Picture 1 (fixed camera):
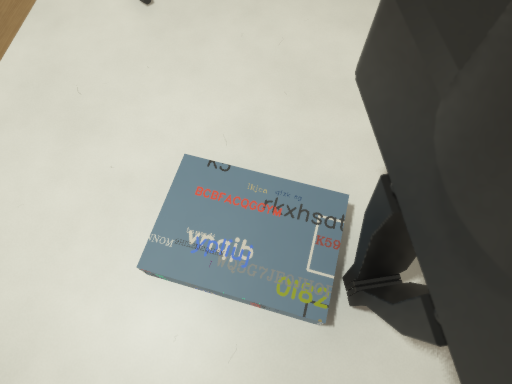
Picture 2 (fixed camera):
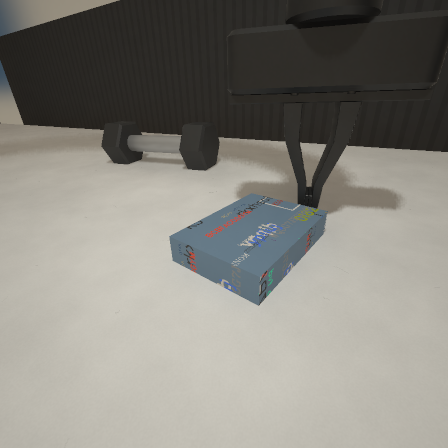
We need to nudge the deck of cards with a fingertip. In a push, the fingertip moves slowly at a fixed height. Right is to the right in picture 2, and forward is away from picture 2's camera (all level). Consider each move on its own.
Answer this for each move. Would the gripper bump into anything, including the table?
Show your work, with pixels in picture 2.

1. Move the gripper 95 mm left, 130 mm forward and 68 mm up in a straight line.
Path of the gripper's tip: (306, 208) to (198, 111)
Height above the table: 8 mm to 76 mm
Nothing is in the way.
Answer: No.

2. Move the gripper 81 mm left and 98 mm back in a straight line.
Path of the gripper's tip: (306, 208) to (197, 294)
Height above the table: 8 mm to 8 mm
After 6 mm, a finger hits the deck of cards at (294, 203).
Answer: Yes.

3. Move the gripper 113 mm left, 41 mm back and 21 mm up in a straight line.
Path of the gripper's tip: (306, 208) to (153, 210)
Height above the table: 8 mm to 28 mm
After 7 mm, a finger hits the deck of cards at (289, 202).
Answer: Yes.
